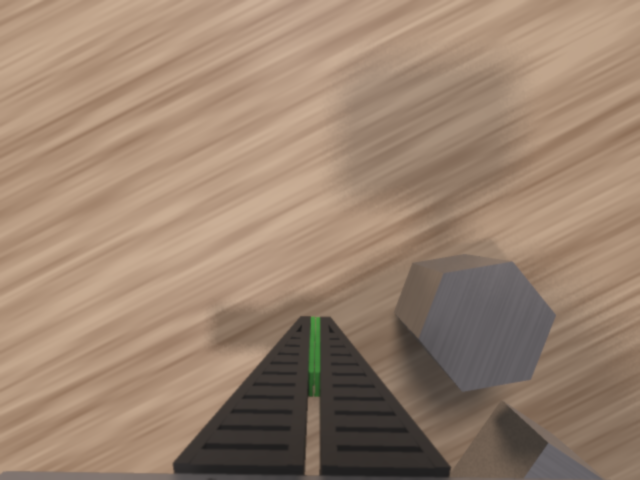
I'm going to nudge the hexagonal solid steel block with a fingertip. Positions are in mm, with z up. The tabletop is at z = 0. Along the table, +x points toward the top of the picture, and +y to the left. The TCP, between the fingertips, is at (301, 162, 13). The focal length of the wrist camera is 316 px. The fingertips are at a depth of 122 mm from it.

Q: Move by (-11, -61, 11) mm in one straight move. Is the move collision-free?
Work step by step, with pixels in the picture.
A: Path of the gripper's tip: (315, 327) to (487, 365)
Height above the table: 13 mm to 24 mm
After 28 mm, a finger hits the hexagonal solid steel block at (431, 354).
Answer: No

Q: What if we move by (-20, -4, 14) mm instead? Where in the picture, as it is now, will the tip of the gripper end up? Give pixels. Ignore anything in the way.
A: (326, 396)

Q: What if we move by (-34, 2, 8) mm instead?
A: (310, 424)

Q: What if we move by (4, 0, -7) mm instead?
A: (315, 312)
